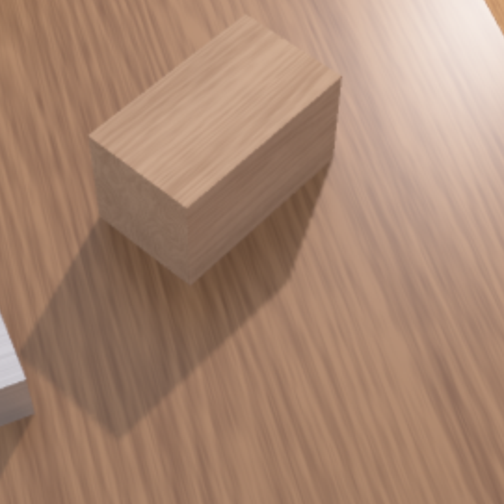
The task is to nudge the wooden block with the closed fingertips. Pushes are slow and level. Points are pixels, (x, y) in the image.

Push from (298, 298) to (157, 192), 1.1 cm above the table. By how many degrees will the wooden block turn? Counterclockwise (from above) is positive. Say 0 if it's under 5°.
-33
